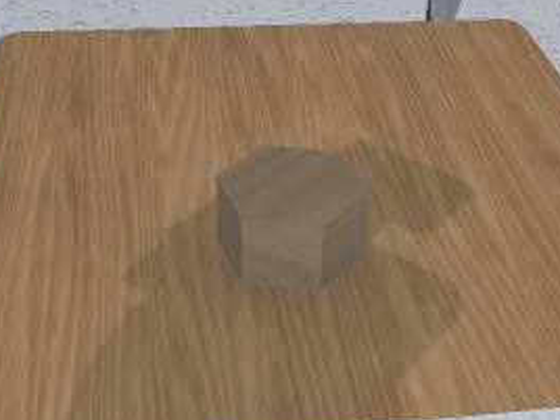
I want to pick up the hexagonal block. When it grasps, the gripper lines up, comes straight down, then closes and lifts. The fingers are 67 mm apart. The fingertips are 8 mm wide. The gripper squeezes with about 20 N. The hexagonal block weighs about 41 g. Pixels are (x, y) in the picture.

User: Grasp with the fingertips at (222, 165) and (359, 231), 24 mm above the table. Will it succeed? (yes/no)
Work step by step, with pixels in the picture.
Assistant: Way in: clear.
The fingers overlap it by 5 mm from their tips.
Width at the pads: 50 mm
Once gripped, the pads press on it head-on.
Weight: about 41 g
Center of mass: (291, 215), 2 mm horizontally from the middle of where it's gripped
The pads can hold that.
Answer: yes
